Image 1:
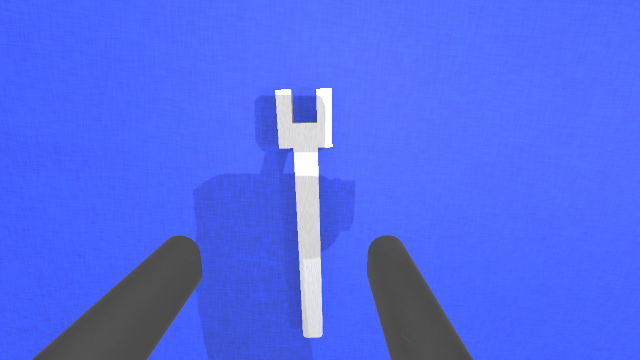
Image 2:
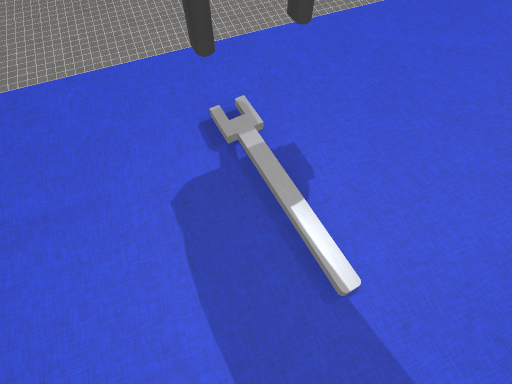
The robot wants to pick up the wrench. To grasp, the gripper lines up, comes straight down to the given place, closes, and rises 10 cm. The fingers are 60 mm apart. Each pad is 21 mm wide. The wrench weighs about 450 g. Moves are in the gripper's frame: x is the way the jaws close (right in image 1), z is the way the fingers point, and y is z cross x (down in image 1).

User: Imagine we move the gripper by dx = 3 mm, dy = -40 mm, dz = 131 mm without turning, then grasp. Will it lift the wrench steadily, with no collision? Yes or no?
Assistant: No

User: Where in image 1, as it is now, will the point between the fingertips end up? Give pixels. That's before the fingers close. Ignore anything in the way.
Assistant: (306, 125)

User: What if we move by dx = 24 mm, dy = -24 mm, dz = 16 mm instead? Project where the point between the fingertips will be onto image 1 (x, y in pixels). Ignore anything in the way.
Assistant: (346, 184)
